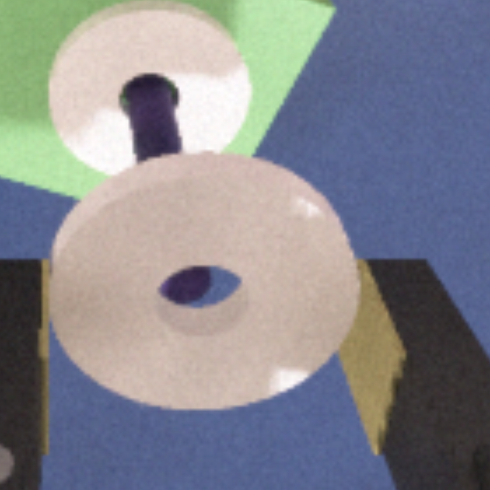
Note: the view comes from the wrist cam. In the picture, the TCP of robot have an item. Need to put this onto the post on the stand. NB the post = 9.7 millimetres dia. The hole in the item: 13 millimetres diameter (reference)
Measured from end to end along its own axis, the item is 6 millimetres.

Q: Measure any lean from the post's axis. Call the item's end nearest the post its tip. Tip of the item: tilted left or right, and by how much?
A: Right by 1.7°
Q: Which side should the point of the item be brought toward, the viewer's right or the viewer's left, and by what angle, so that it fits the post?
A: The viewer's left, 1.7°
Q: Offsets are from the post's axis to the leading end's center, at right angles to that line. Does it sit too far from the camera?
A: No.
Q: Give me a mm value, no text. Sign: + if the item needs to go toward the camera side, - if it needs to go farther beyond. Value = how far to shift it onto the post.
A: -12
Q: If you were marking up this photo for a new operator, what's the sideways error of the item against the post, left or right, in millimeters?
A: Right, 2 mm
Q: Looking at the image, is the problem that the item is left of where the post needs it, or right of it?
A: It's right of it.
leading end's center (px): (197, 273)
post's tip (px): (184, 290)
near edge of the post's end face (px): (181, 277)
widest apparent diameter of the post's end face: 36 px
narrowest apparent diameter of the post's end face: 26 px
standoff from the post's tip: 10 mm
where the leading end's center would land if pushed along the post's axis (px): (188, 229)
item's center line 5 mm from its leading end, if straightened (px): (202, 298)
